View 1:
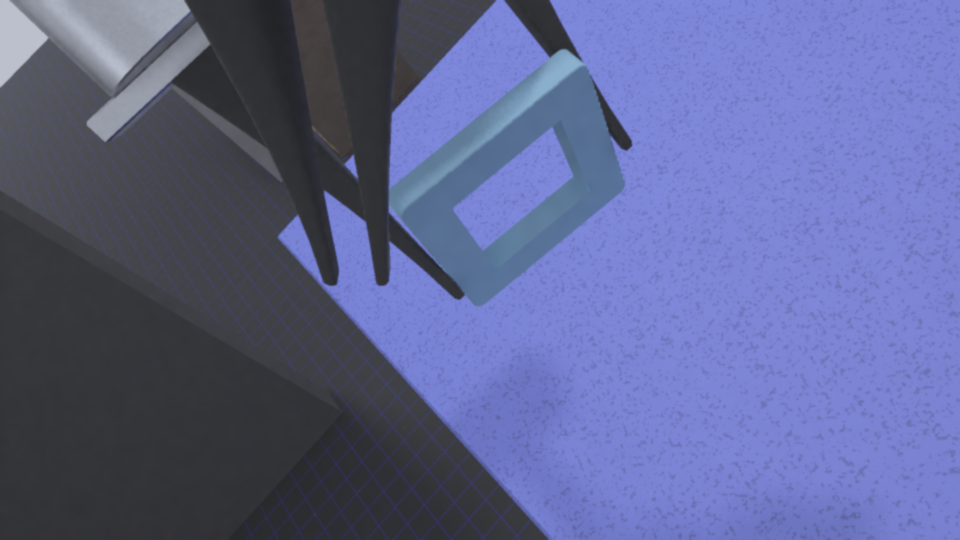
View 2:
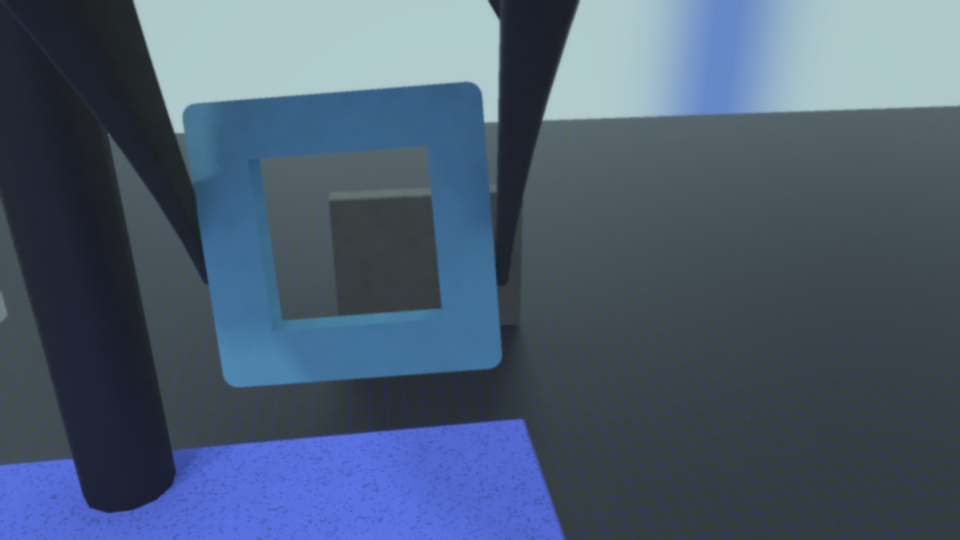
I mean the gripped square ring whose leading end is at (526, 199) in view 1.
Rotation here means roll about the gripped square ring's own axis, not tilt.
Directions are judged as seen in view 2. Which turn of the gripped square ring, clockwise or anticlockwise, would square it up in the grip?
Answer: clockwise
